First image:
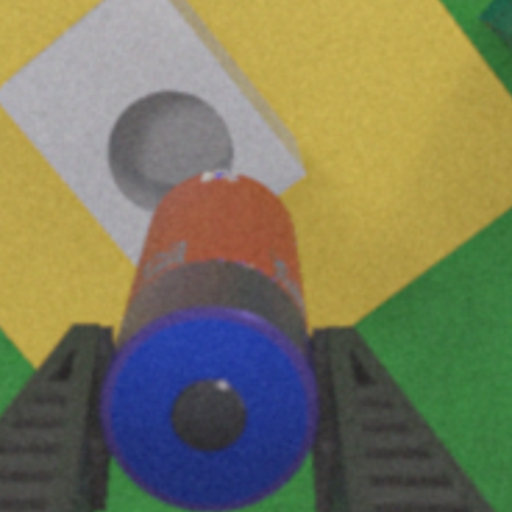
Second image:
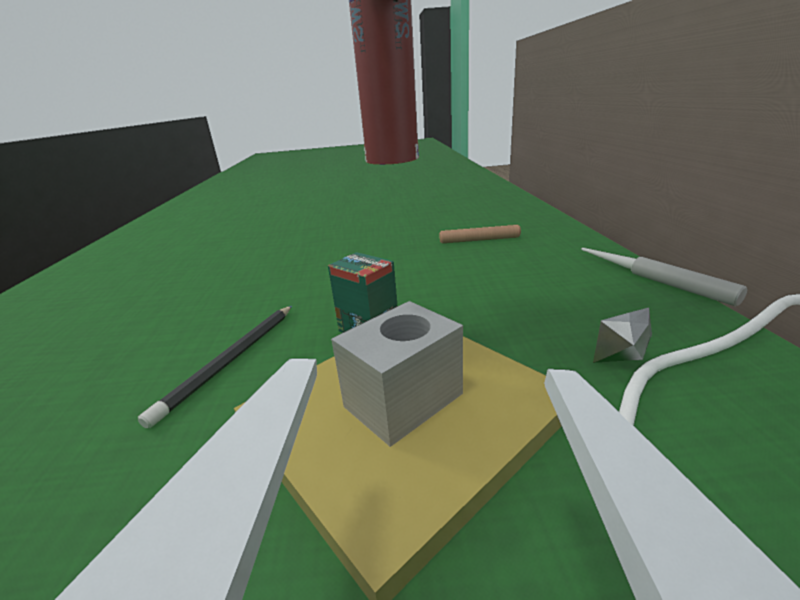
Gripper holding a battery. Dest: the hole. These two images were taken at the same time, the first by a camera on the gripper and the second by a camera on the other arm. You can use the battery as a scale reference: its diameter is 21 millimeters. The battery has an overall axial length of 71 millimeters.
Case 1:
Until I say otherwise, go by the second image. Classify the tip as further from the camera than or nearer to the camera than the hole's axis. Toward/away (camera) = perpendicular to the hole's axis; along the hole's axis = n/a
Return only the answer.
Further
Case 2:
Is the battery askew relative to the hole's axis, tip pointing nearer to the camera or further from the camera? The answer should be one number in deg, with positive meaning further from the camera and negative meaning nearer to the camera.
+1.1
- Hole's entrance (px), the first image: (170, 153)
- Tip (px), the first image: (221, 244)
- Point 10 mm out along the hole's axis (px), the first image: (168, 163)
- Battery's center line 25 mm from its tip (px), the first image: (217, 291)
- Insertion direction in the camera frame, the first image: [0.05, -0.28, 0.96]
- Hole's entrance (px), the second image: (405, 327)
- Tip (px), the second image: (392, 160)
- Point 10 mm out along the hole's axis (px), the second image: (403, 307)
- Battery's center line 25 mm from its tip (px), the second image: (386, 88)
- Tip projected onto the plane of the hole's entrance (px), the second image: (404, 317)
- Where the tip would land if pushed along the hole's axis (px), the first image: (220, 155)
